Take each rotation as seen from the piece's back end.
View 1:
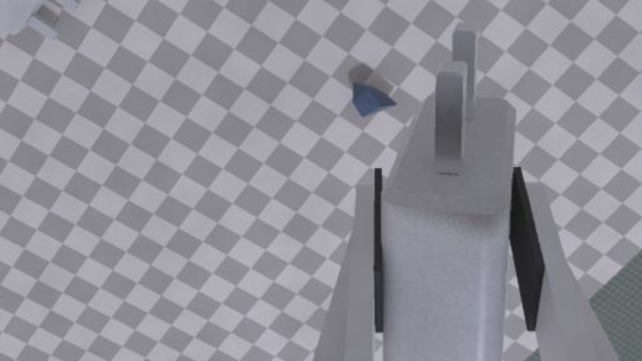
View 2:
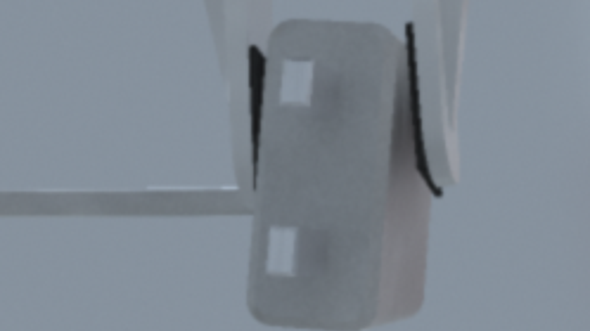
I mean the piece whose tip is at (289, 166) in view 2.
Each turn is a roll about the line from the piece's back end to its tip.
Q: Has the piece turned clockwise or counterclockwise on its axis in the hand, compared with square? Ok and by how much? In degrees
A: 11° counterclockwise
